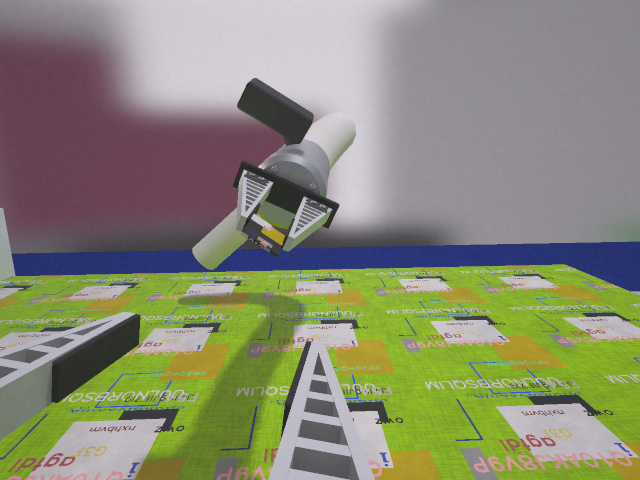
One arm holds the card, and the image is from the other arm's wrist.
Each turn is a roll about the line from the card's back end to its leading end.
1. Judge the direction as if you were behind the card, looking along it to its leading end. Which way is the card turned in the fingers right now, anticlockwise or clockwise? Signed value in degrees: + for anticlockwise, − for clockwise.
+11

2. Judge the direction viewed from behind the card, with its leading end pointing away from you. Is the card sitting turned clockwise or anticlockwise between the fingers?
Anticlockwise
